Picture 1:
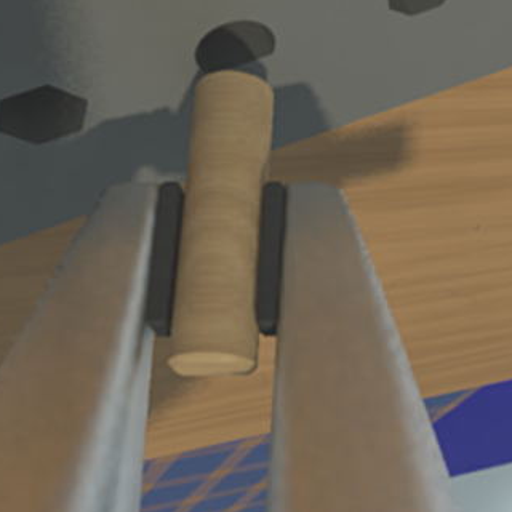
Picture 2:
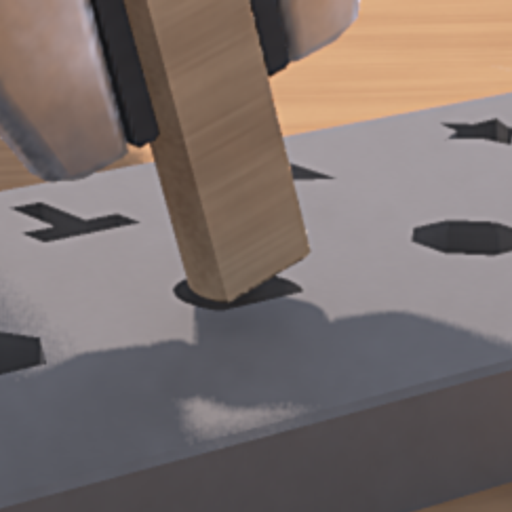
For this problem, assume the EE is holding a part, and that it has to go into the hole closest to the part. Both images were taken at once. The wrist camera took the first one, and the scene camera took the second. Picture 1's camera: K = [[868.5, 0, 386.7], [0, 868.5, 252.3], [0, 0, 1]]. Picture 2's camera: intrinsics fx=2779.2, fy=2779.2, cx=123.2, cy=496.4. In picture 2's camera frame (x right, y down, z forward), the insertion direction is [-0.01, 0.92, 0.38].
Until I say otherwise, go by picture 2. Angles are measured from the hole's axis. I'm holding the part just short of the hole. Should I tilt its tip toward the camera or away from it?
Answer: Toward the camera.
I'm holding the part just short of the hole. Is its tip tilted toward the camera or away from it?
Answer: Away from the camera.
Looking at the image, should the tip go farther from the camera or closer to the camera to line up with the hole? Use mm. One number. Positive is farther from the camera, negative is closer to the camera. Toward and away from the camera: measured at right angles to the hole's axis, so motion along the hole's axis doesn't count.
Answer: +3.9
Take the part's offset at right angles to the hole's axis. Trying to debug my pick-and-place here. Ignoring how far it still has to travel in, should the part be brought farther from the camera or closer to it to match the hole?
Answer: Farther
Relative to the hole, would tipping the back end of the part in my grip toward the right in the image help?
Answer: Yes
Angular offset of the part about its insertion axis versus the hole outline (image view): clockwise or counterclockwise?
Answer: clockwise
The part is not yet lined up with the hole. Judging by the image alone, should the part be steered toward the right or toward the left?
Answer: Toward the left
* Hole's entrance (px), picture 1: (235, 50)
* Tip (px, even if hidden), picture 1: (235, 89)
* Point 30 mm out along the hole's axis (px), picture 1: (306, 258)
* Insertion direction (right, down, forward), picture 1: [-0.33, -0.85, 0.41]
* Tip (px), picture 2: (250, 272)
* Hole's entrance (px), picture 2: (238, 291)
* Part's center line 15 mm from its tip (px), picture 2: (205, 100)
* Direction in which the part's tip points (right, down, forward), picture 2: [0.24, 0.79, 0.56]
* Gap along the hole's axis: 2.8 mm
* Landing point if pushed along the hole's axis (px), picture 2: (249, 307)
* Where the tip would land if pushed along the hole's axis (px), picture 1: (229, 72)
